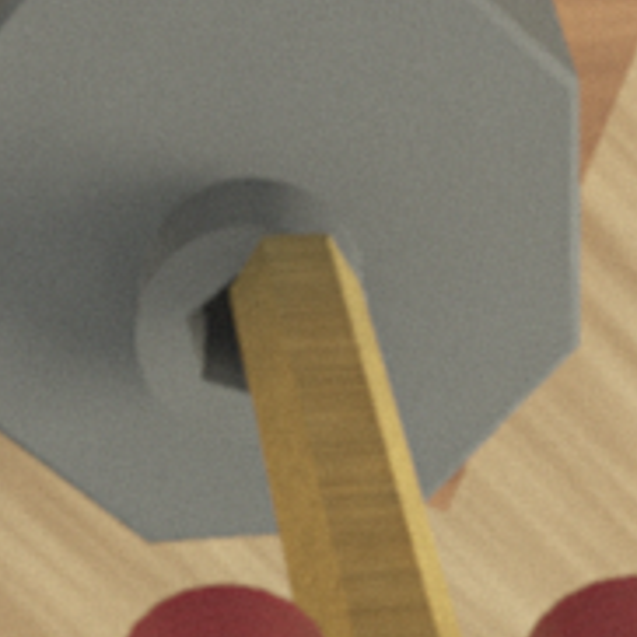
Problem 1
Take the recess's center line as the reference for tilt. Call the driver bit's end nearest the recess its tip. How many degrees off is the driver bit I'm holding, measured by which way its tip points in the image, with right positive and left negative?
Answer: -6°

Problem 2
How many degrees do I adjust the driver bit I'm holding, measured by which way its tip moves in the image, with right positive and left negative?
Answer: 6°

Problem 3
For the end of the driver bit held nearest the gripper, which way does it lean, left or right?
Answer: right

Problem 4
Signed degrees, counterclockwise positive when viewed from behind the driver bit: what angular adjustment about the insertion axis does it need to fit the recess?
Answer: -19

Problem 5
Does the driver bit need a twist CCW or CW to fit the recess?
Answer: It needs a 19° twist CW.

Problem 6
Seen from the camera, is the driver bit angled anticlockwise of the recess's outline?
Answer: Yes

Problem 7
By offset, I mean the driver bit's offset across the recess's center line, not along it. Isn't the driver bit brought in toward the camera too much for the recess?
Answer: Yes

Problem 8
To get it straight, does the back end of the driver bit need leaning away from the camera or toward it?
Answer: Toward the camera

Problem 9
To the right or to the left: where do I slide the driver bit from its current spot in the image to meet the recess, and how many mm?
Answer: To the left, 3 mm

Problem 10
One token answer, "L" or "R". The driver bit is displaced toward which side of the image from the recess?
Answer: R

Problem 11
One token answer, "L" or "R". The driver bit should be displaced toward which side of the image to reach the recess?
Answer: L
